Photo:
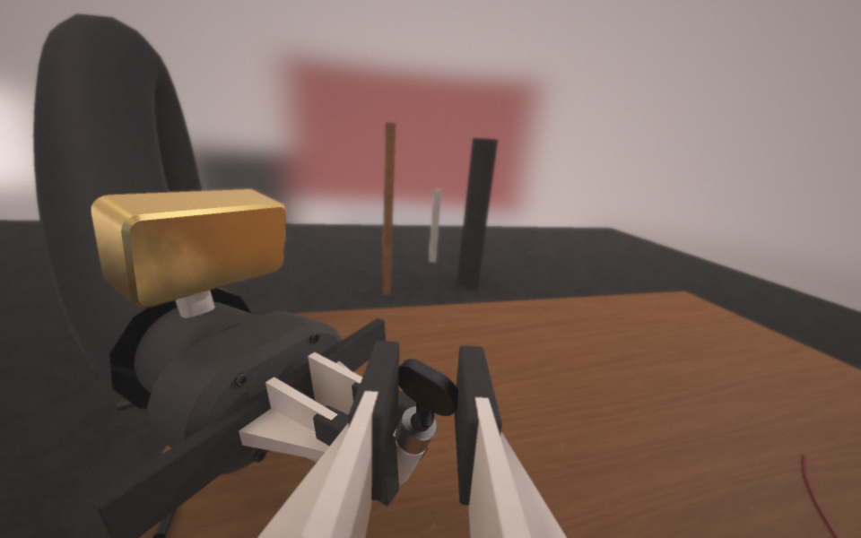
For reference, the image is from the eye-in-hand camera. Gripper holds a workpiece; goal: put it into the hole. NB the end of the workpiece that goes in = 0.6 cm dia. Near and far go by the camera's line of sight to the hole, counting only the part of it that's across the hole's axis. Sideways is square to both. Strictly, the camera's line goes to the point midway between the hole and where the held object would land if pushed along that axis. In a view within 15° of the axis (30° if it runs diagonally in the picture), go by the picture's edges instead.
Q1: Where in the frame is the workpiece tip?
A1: [424, 420]
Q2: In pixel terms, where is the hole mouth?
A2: [420, 421]
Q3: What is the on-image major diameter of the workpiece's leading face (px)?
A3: 18 px
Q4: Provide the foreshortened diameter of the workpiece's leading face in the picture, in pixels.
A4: 17 px
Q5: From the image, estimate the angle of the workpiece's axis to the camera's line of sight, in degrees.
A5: 30.6 degrees
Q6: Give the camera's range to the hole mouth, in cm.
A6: 11.6 cm
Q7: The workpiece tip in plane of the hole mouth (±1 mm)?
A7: yes
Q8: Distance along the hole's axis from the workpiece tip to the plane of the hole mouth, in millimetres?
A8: 1.0 mm
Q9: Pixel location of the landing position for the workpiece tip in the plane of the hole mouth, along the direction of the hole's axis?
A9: [423, 421]
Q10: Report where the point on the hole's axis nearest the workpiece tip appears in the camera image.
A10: [421, 420]
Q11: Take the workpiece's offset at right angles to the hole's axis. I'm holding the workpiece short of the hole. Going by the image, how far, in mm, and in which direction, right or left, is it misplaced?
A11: 1.0 mm, right
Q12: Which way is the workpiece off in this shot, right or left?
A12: It's off to the right.
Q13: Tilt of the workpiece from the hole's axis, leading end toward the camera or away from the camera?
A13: away
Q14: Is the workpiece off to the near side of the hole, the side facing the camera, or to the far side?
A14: far
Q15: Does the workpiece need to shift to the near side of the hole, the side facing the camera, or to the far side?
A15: near
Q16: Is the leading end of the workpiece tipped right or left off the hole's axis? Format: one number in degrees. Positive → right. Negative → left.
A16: 14.0
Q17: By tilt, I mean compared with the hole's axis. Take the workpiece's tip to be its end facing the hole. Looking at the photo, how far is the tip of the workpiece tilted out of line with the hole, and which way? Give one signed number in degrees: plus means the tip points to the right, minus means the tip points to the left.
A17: 14.0°
